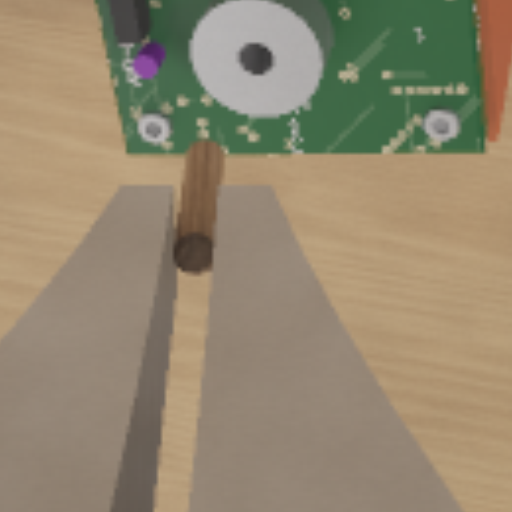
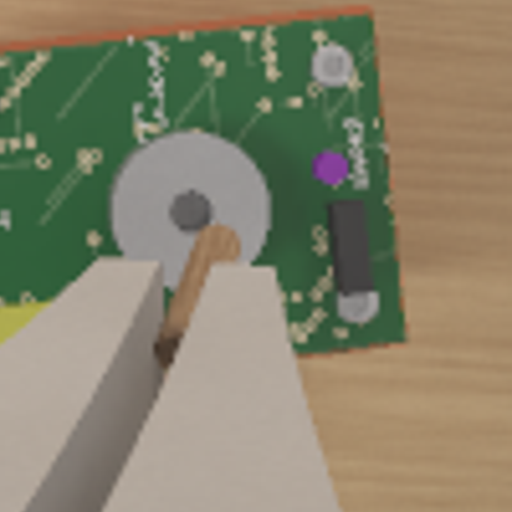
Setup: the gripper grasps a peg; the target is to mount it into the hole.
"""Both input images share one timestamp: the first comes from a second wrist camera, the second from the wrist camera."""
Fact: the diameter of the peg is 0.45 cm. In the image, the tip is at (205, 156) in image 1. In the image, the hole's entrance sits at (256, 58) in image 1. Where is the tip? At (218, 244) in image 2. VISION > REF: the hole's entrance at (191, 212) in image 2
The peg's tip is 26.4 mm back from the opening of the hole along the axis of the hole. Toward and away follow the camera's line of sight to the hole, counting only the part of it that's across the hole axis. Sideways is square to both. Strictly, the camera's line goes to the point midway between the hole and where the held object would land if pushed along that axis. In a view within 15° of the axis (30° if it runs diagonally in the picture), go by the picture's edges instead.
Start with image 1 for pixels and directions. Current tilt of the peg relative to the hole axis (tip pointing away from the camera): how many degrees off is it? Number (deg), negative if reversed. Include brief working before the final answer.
If it were straight, the peg would be seen about 35° from end-on
It's seen about 19° from end-on
Its back end leans 35 - 19 = 16° closer to the camera, so its tip points farther from the camera
Answer: 16
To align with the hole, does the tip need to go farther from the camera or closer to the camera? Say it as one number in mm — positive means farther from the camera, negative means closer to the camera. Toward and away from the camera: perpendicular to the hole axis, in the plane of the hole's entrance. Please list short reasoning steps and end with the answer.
Tip at (205, 156), hole at (256, 58)
Gap along the axis ≈ 26.4 mm
Pushed straight in, it lands at (255, 50)
Its miss has a component of 7.9 px closer to the camera
Scale that way ≈ 6.65 px/mm
Offset = 7.9 / 6.65 = 1.2 mm
Answer: 1.2
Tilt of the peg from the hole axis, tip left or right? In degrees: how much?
Left, 6°
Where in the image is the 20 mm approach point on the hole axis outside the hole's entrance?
(219, 137)
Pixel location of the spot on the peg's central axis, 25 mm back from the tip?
(197, 238)
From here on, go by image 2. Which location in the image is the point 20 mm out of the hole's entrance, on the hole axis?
(211, 225)
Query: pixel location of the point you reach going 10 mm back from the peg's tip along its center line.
(206, 276)
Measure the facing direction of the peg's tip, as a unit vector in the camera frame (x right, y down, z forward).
[0.03, -0.23, 0.97]
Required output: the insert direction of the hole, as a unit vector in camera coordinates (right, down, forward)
[-0.20, -0.01, 0.98]
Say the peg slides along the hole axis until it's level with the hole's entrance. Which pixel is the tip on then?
(191, 223)
